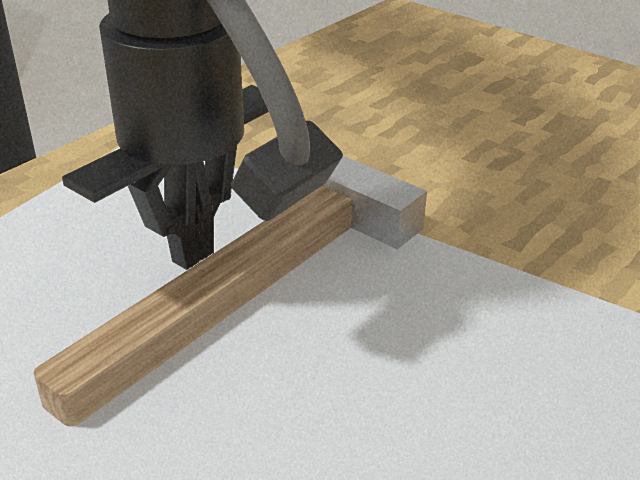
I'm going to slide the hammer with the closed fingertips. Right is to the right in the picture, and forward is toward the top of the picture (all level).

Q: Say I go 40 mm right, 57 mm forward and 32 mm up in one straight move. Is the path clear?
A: Yes.
